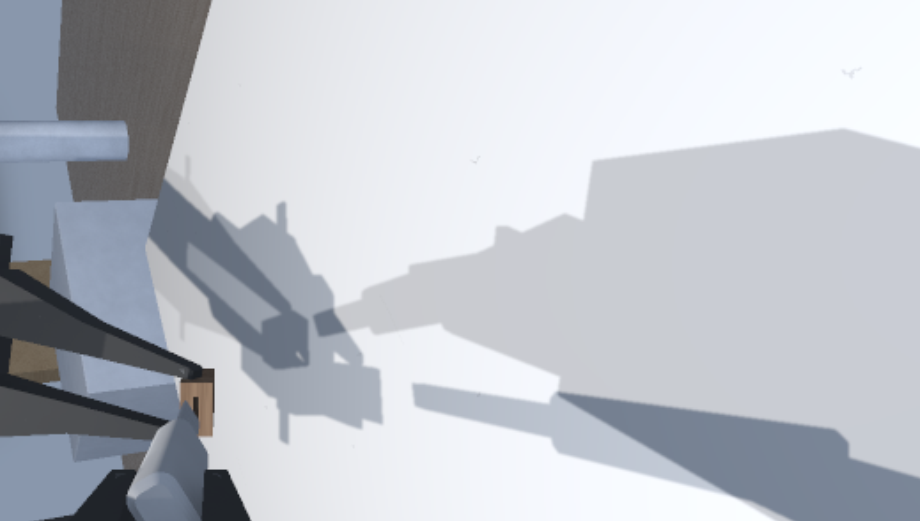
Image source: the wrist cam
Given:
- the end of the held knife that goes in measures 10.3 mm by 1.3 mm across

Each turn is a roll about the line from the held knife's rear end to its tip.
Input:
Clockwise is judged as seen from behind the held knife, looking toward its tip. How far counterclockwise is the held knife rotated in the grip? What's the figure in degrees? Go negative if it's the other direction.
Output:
32
